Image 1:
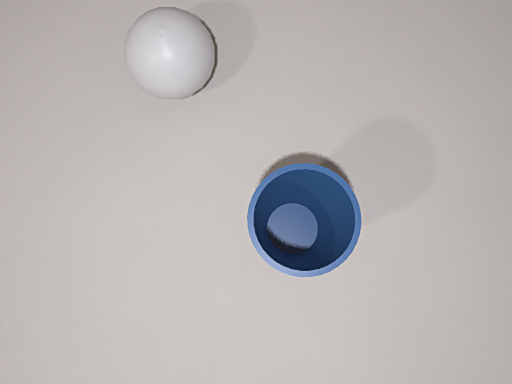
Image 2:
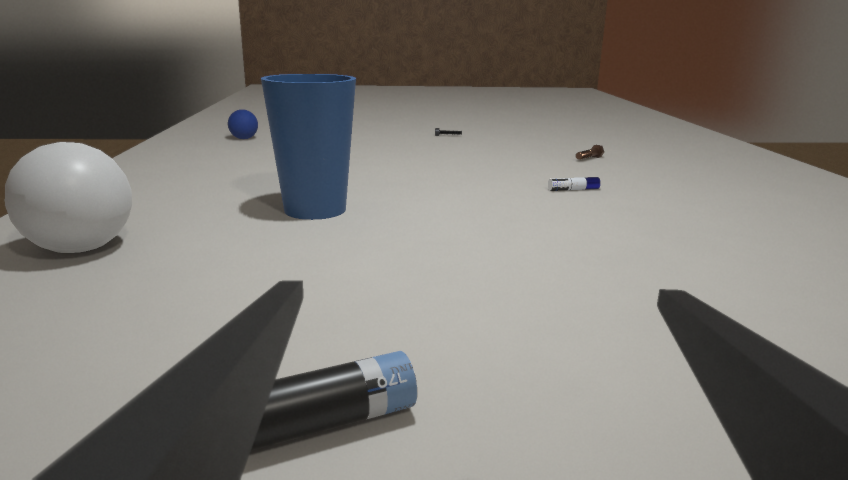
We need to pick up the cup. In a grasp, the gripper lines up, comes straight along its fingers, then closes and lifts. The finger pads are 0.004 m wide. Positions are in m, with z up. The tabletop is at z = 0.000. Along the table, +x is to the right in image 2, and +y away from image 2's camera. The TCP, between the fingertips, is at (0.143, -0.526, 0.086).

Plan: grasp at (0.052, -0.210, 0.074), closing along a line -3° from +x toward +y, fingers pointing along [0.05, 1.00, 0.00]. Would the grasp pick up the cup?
Yes

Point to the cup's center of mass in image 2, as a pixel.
(312, 148)
